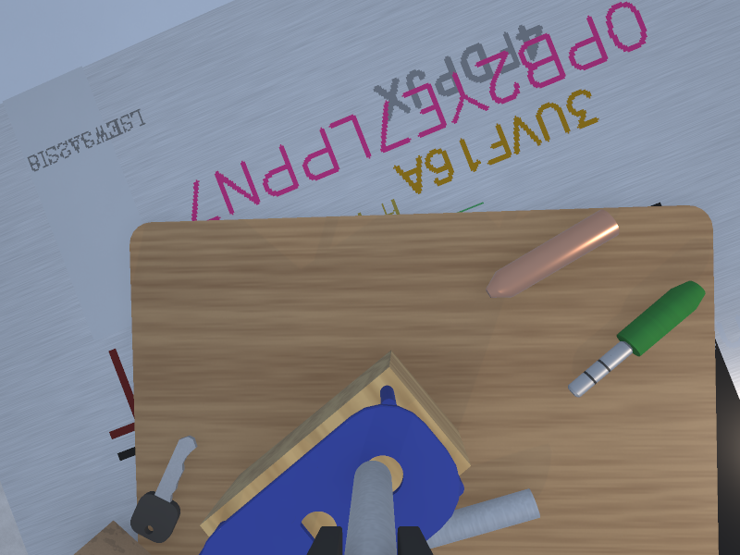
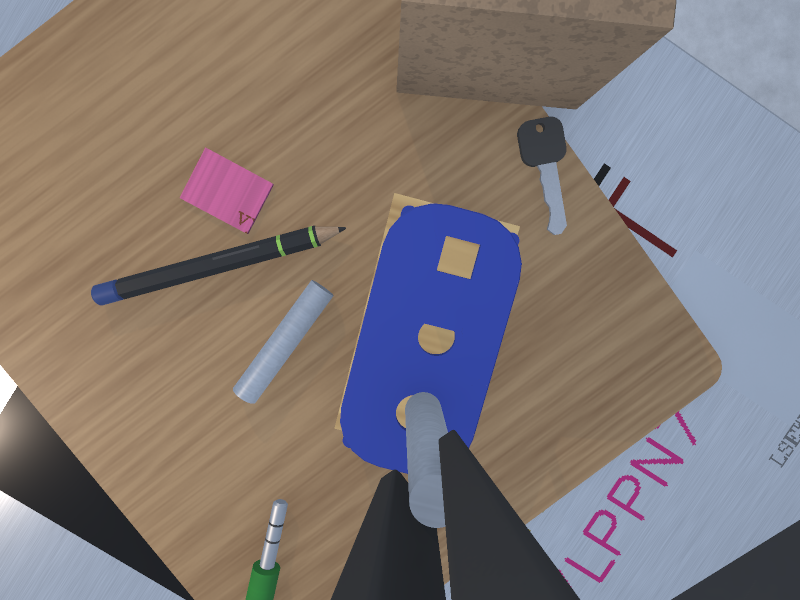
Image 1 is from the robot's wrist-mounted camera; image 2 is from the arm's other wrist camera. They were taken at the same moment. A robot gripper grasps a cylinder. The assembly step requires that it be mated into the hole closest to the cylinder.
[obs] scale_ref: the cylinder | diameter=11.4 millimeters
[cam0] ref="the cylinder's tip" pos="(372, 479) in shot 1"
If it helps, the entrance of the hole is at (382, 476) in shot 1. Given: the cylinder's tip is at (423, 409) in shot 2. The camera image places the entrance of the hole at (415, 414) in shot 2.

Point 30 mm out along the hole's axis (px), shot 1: (385, 524)
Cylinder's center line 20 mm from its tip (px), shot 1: (372, 510)
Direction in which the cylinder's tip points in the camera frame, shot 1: [0.02, 0.02, 1.00]
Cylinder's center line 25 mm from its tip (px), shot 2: (427, 440)
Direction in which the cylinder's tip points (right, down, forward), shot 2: [-0.01, -0.11, 0.99]
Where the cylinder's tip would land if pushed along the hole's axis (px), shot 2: (422, 408)
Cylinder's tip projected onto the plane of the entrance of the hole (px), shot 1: (372, 477)

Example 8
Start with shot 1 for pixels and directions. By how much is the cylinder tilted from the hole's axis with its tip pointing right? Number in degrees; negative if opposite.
0

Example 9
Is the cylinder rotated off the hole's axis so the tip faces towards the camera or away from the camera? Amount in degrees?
1 degree towards

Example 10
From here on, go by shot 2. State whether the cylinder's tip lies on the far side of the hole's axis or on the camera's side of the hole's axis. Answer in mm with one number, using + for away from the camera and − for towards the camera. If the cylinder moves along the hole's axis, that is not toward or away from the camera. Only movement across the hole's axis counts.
-1.7

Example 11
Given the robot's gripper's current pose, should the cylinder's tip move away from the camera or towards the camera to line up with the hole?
Away
